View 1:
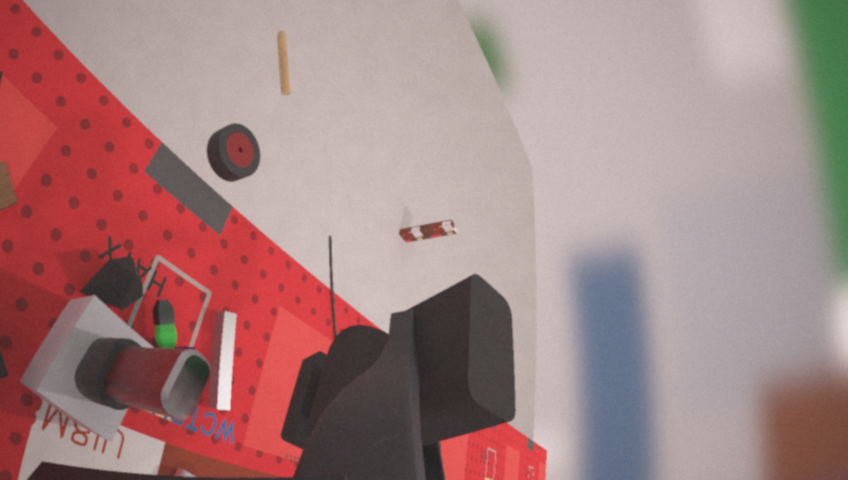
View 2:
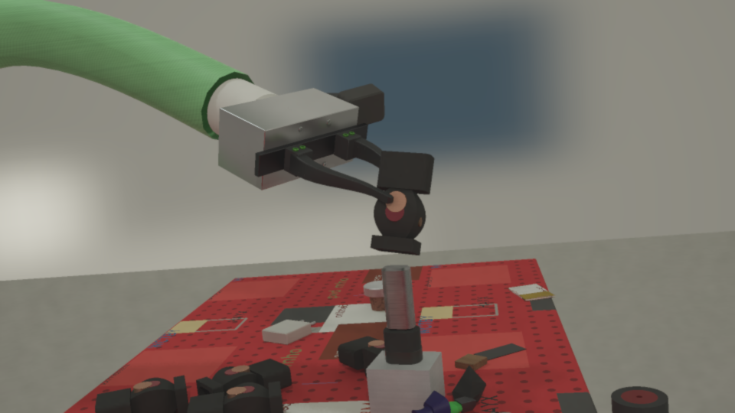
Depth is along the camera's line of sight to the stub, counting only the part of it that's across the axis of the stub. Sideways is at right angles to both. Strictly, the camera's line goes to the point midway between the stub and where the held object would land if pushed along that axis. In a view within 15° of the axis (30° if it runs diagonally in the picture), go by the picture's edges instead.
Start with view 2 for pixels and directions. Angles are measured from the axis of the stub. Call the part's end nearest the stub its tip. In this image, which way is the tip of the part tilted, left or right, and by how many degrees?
Left, 12.9 degrees
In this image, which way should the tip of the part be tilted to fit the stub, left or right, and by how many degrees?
Right, 12.9 degrees
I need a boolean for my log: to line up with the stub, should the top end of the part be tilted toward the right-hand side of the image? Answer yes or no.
no
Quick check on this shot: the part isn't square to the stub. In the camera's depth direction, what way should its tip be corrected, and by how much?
Away from the camera, 16.1°
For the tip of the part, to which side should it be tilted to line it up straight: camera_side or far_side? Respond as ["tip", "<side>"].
["tip", "far_side"]
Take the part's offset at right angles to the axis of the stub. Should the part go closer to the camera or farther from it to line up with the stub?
Farther
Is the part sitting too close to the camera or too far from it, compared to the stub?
Too close
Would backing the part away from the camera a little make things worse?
No
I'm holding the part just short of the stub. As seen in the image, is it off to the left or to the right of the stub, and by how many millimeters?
To the right, 0.9 mm
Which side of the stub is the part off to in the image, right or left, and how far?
Right, 0.9 mm
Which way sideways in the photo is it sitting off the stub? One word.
right
